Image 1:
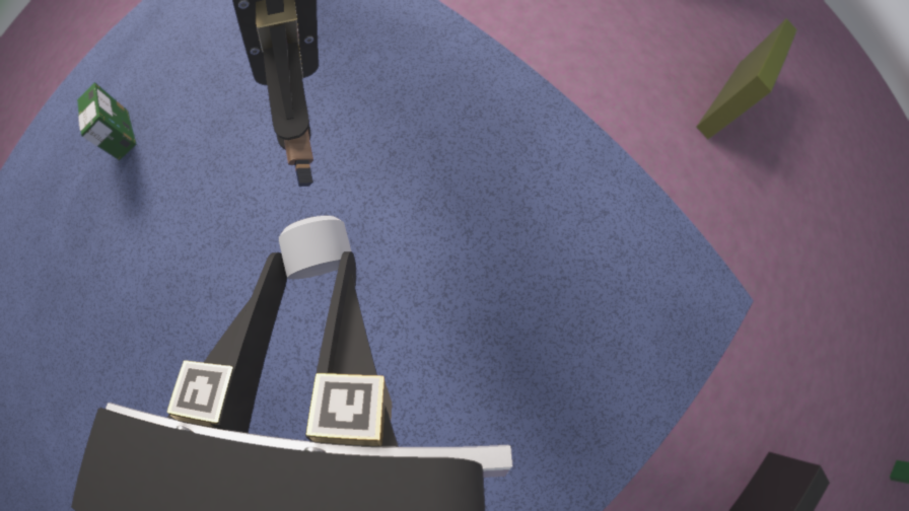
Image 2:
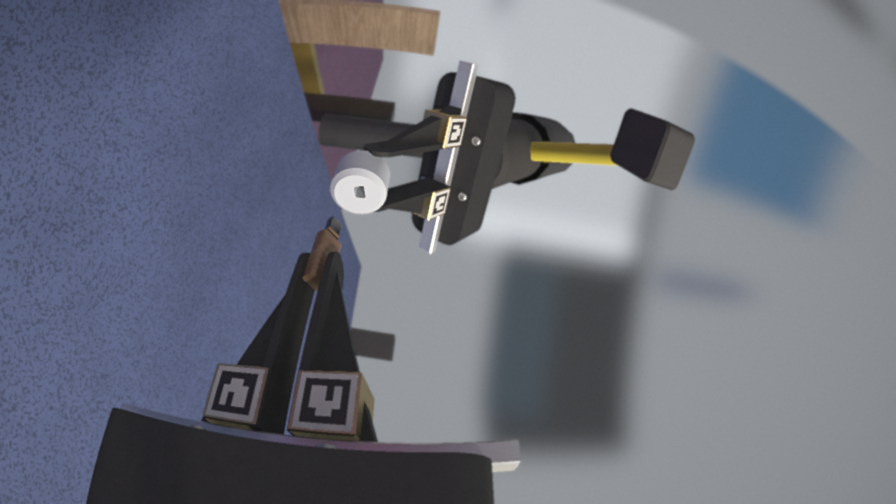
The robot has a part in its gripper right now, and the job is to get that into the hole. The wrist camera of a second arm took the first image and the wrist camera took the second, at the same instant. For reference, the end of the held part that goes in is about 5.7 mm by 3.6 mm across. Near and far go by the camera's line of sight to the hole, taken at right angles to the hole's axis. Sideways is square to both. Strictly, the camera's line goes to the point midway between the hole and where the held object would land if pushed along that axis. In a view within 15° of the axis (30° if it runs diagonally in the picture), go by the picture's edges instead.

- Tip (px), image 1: (305, 184)
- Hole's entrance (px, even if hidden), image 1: (313, 224)
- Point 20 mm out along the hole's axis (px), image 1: (302, 173)
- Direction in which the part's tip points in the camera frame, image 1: [0.29, 0.95, -0.10]
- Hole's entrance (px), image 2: (359, 192)
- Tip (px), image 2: (334, 221)
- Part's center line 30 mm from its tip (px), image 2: (317, 282)
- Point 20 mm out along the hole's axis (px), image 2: (351, 224)
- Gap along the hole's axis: 18.1 mm
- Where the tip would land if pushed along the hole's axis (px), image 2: (343, 193)
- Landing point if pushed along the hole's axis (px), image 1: (315, 229)
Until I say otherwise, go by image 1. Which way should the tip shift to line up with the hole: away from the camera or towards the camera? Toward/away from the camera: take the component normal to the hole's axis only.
Towards
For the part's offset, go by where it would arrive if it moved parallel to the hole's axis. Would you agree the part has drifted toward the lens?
No
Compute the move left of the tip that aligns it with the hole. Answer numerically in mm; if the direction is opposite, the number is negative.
0.2
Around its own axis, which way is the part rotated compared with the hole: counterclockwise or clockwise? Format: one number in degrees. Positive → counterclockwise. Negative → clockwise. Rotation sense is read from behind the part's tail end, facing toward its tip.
29
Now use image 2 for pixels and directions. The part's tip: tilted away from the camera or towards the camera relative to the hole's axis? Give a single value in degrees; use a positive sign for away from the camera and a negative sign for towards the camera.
0
